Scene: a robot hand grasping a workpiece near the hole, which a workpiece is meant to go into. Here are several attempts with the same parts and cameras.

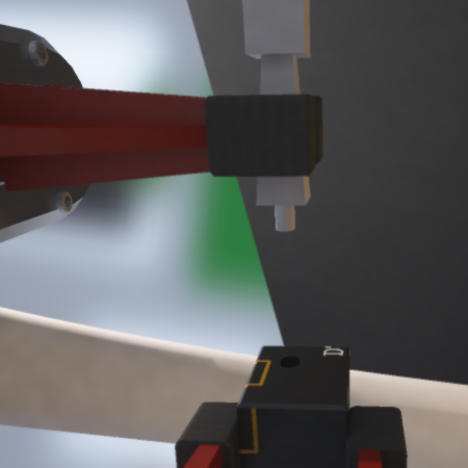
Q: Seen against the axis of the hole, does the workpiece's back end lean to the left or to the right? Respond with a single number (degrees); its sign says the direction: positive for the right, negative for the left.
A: 0
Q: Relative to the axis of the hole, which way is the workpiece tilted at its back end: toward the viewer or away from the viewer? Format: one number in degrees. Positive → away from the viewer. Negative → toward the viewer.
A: 0
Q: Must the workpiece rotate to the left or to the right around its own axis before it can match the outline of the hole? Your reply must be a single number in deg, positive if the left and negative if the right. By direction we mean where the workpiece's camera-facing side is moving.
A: 0
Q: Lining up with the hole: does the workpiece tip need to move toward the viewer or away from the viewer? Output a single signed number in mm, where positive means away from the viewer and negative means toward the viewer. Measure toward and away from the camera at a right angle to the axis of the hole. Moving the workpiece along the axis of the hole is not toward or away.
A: 0.0
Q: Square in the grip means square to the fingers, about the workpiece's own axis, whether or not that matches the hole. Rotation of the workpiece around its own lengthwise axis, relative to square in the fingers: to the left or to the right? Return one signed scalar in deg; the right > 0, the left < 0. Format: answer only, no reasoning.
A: 0
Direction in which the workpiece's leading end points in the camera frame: [0.01, 0.94, 0.34]
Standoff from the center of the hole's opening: 29.0 mm

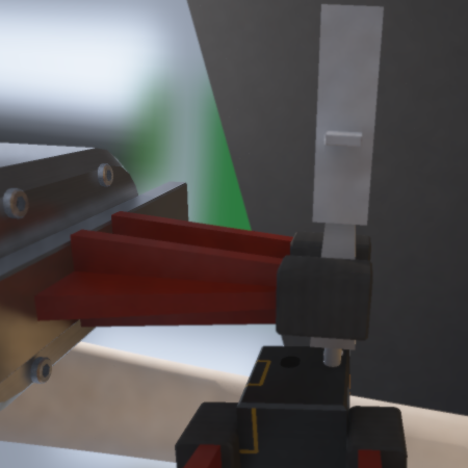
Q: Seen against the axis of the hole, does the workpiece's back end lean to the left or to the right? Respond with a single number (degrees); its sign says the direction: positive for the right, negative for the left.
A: 3
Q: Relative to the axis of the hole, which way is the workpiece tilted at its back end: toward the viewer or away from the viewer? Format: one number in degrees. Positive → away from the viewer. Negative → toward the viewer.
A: -1
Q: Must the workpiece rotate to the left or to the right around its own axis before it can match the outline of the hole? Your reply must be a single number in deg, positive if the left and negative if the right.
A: 0
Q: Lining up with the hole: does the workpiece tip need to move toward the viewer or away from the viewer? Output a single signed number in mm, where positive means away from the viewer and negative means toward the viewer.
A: 0.9
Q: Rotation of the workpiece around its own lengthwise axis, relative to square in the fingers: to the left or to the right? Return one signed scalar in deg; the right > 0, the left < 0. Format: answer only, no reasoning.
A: 0
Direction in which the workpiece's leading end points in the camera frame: [-0.05, 0.93, 0.35]
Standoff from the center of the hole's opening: 0.3 mm

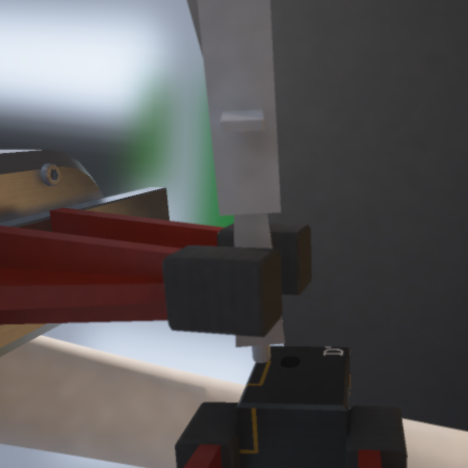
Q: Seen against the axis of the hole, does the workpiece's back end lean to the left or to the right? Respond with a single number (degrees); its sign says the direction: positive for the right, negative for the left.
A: -1
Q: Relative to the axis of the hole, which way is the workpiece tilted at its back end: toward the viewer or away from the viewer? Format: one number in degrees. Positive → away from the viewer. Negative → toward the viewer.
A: -7
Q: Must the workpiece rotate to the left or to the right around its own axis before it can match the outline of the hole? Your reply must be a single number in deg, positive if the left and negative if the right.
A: 11
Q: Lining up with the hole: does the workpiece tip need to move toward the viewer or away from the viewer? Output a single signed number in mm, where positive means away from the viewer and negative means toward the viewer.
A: 6.8
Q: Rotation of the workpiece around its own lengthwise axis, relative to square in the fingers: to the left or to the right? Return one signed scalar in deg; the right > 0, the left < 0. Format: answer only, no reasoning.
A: 20
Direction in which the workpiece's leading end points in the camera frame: [0.02, 0.89, 0.45]
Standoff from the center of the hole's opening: 5.0 mm

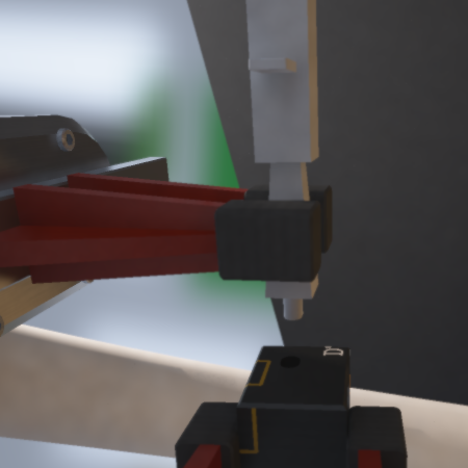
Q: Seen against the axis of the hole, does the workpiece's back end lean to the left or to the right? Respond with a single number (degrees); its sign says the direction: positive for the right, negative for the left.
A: 0
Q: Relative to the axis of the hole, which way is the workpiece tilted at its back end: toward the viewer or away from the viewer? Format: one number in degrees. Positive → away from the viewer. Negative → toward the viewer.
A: 0
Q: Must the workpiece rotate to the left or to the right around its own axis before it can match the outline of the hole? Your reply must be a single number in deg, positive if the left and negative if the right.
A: -3
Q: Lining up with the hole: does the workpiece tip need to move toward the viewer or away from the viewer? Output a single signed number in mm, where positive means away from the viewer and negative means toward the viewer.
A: 1.8
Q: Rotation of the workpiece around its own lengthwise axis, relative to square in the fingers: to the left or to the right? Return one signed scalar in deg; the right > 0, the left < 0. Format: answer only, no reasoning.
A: 0
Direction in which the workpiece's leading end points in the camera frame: [0.02, 0.94, 0.33]
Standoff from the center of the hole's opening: 11.3 mm

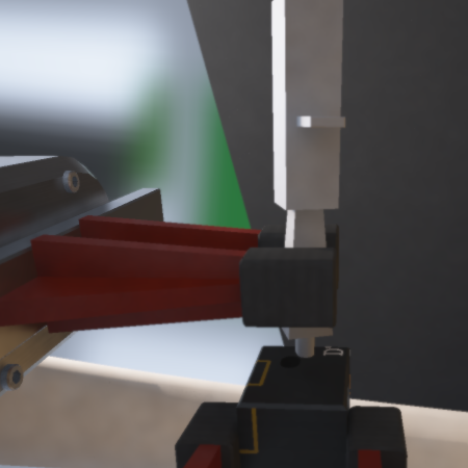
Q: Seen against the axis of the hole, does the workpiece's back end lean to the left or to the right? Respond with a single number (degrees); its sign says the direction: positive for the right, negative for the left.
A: 2
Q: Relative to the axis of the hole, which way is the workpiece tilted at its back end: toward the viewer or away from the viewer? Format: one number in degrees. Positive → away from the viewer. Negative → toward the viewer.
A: 1
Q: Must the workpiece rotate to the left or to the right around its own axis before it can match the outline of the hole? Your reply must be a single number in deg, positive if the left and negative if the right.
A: 20
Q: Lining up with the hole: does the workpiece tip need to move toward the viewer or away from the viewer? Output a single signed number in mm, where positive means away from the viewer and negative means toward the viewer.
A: 1.1
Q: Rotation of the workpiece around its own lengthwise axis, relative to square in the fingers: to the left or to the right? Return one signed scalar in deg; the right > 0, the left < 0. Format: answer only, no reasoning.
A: 19
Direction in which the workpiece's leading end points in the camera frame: [-0.01, 0.95, 0.31]
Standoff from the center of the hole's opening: 2.5 mm

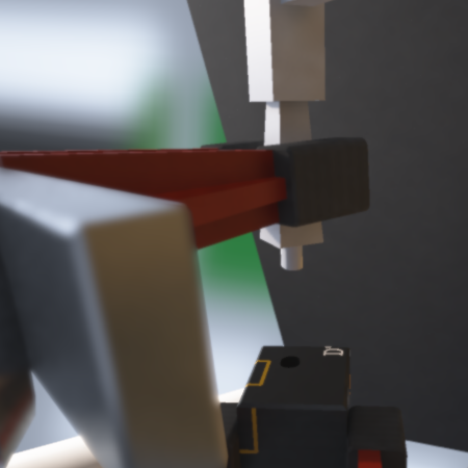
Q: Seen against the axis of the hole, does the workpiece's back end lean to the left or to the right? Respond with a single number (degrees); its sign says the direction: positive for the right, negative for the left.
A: 0
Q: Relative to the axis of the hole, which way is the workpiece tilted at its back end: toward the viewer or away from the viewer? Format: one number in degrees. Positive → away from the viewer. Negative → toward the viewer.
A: 0
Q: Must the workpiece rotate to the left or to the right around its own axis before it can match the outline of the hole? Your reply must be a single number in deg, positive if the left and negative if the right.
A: 33
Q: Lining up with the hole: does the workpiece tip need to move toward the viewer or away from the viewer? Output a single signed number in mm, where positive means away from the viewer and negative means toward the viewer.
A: 1.2
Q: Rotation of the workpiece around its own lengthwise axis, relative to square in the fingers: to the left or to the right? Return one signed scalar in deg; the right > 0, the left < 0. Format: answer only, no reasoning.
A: -11
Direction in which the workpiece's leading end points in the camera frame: [0.01, 0.94, 0.34]
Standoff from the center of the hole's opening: 21.5 mm

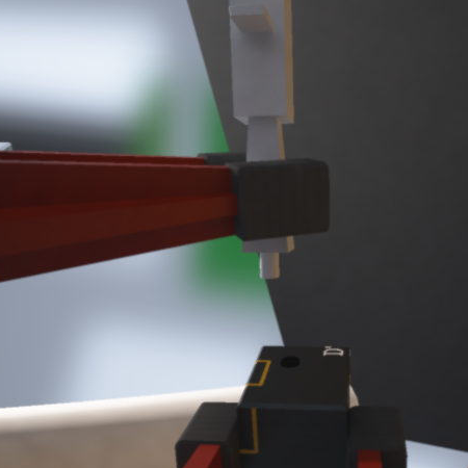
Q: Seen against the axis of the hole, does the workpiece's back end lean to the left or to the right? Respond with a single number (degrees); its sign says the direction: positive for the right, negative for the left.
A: 1
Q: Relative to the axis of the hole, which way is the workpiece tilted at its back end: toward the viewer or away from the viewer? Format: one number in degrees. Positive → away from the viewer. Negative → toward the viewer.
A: 10
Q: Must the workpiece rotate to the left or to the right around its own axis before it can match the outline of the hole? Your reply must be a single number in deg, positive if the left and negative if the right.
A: 0
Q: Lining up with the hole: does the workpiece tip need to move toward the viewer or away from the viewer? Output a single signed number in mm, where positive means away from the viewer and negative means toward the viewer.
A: -2.1
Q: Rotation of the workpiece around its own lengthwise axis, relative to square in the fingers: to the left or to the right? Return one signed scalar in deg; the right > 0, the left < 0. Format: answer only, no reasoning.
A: -29
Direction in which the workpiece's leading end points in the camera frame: [0.01, 0.99, 0.17]
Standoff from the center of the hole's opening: 18.5 mm

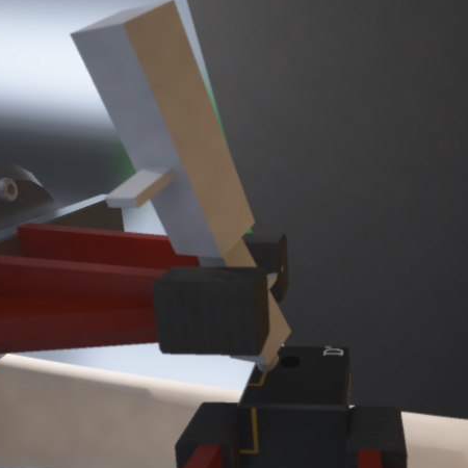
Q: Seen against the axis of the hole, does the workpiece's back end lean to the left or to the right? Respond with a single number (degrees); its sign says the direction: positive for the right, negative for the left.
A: -15
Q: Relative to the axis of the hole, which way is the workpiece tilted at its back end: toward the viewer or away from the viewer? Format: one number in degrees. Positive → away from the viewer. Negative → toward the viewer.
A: -17
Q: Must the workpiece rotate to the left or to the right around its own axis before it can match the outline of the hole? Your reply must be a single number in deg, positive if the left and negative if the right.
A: -24
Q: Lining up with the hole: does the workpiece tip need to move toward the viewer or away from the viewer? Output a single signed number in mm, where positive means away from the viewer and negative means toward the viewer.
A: 3.4
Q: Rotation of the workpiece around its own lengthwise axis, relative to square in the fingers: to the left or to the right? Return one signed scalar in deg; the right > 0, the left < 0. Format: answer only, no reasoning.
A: -26
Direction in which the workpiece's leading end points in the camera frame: [0.24, 0.77, 0.59]
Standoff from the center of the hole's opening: 1.6 mm
